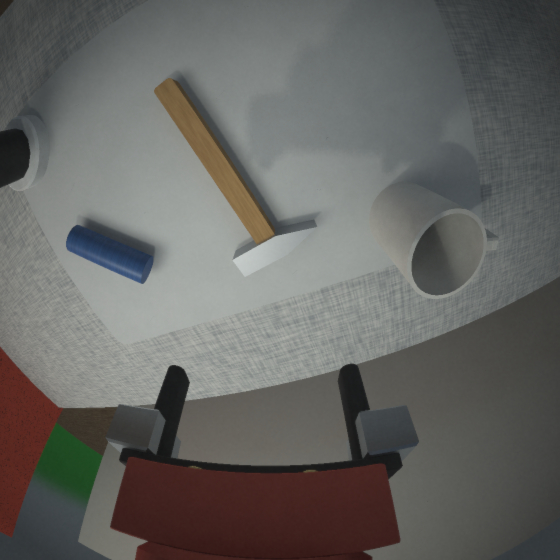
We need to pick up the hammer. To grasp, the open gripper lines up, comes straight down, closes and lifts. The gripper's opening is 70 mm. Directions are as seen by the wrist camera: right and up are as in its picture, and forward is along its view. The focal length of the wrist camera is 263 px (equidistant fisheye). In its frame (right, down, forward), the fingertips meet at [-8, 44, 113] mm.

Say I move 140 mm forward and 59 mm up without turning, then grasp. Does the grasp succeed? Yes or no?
No

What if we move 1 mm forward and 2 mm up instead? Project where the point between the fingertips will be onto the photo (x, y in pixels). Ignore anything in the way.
[261, 374]

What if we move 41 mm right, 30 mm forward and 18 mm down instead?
[335, 387]

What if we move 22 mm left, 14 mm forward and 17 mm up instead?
[219, 334]

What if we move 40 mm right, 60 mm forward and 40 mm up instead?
[328, 287]
